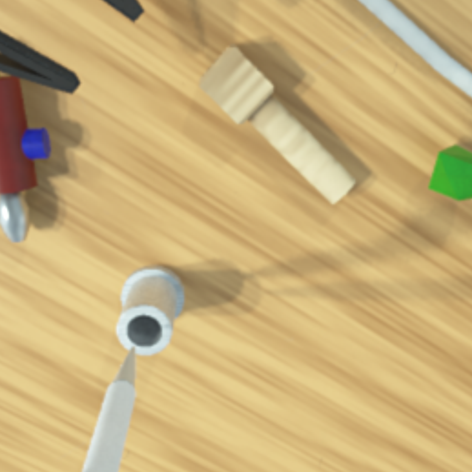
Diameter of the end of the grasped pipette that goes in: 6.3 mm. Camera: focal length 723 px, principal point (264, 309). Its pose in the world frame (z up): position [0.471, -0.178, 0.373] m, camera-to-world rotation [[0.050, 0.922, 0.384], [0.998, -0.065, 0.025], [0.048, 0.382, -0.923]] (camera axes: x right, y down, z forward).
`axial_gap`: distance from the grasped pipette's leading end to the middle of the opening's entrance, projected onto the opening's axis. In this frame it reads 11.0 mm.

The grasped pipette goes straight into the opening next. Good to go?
No. Shift the grasped pipette 0.002 m right. Then guide it straight in.
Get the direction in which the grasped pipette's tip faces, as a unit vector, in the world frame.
[0.00, 0.00, -1.00]
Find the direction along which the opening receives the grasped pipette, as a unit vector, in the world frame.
[0.00, 0.00, -1.00]
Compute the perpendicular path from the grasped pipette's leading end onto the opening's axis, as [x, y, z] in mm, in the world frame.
[0.1, 1.8, 0.0]
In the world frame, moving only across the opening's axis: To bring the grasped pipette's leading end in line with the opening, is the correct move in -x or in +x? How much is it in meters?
0.000 m
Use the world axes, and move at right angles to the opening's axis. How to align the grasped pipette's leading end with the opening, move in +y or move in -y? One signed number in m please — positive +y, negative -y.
0.002
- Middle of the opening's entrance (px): (144, 331)
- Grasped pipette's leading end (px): (133, 348)
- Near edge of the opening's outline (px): (148, 315)
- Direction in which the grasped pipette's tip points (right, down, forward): [-0.05, -0.38, 0.92]
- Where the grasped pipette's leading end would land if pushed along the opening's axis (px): (138, 331)
